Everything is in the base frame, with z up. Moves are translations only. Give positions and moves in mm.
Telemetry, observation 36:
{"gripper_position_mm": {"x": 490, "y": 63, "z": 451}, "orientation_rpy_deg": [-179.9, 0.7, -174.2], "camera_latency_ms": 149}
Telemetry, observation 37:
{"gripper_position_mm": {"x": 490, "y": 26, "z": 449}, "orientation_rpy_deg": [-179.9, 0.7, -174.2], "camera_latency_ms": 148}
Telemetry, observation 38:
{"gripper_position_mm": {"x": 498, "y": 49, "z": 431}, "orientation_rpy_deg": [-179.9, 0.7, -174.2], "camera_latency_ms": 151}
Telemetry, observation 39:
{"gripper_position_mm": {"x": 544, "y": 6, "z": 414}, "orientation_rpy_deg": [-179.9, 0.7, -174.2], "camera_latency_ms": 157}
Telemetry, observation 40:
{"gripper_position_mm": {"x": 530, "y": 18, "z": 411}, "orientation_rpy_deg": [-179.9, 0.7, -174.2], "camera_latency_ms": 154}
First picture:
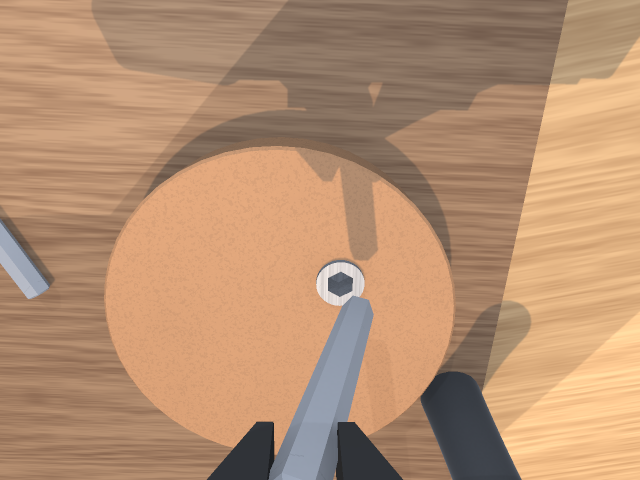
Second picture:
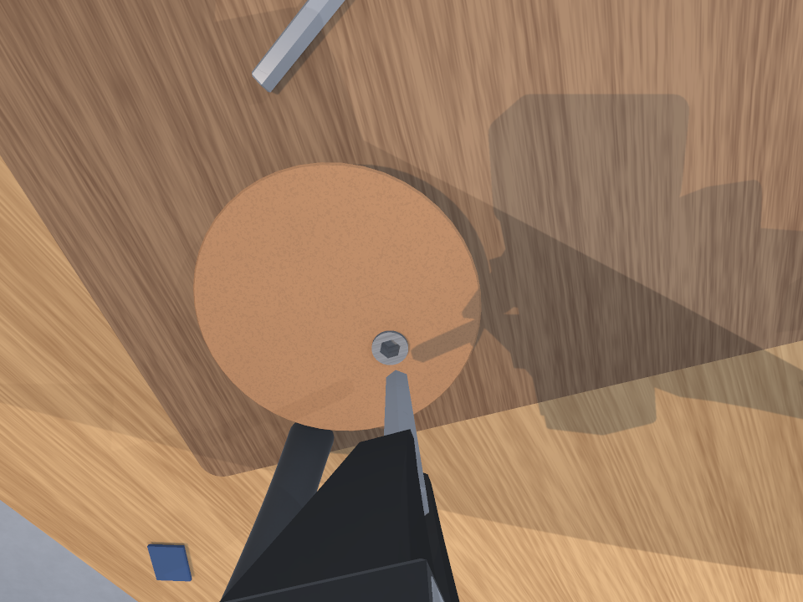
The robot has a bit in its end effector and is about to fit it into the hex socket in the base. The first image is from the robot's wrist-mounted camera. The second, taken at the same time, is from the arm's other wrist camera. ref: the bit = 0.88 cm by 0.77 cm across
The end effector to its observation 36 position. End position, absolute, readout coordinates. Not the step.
{"x": 490, "y": 63, "z": 451}
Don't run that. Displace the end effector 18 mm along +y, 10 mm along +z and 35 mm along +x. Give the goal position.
{"x": 565, "y": 36, "z": 421}
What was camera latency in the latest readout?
154 ms
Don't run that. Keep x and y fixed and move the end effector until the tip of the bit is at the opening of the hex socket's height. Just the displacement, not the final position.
{"x": 0, "y": 0, "z": -19}
